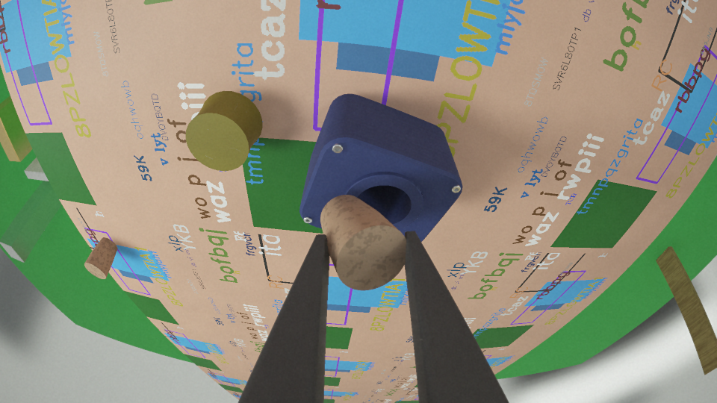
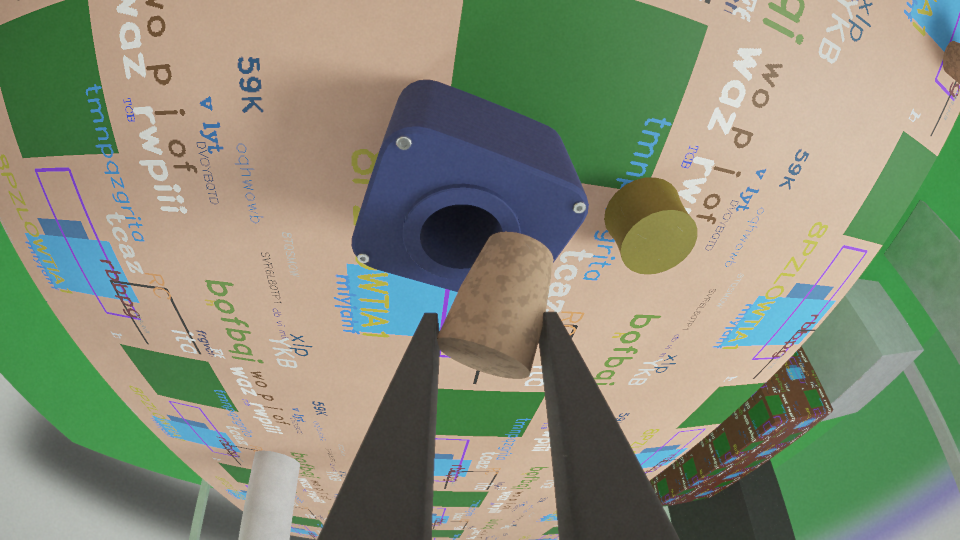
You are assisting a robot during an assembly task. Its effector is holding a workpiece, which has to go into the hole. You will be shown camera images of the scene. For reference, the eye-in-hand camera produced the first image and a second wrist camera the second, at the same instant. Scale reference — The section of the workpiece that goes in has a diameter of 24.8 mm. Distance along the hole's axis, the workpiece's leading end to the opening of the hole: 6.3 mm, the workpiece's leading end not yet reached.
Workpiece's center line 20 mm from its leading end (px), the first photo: (359, 239)
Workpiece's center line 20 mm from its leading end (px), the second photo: (498, 312)
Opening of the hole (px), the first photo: (382, 206)
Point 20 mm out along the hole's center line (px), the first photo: (384, 242)
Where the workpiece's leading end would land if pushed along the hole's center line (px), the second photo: (517, 239)
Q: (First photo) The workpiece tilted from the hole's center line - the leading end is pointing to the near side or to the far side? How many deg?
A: 20 degrees to the far side
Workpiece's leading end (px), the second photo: (519, 252)
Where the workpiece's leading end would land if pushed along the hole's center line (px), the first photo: (344, 206)
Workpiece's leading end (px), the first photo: (343, 216)
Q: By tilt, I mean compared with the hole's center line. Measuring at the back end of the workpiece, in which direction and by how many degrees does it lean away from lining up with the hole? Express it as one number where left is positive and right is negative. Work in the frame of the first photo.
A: -21°
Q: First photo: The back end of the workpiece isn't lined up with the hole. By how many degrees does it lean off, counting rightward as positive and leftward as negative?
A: +21°
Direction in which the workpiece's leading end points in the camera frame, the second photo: [0.33, -0.83, 0.45]
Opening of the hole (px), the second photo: (461, 238)
